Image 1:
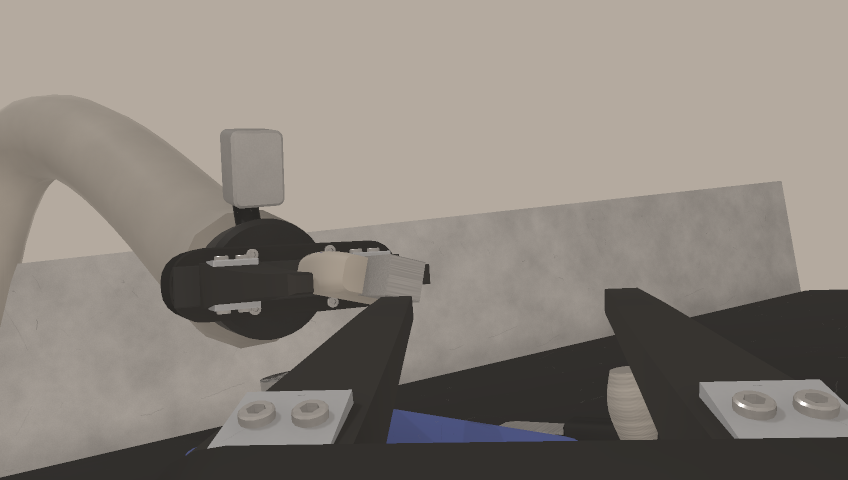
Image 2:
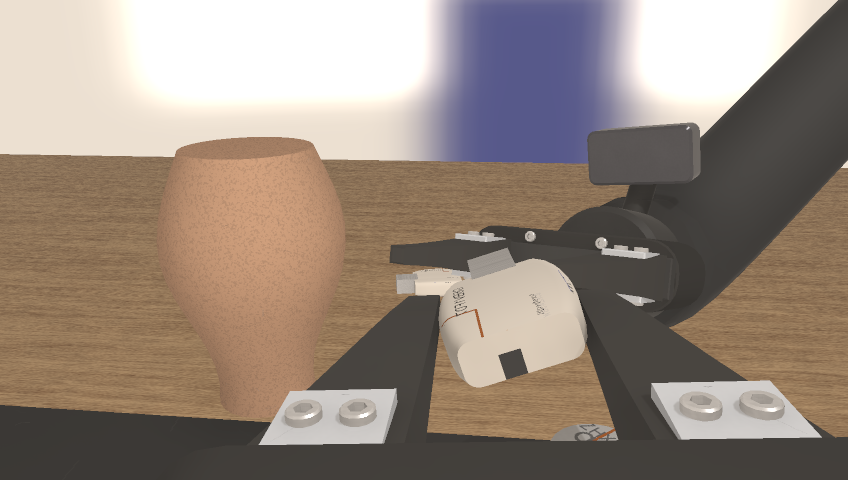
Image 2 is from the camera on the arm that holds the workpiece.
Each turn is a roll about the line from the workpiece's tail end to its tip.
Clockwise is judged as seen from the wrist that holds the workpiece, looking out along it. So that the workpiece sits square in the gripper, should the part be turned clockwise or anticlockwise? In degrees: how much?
14° clockwise

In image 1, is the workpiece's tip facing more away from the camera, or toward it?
toward

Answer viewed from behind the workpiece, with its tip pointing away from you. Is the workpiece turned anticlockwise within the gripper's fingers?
yes

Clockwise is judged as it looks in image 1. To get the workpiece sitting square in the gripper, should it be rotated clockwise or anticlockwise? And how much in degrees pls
14° anticlockwise
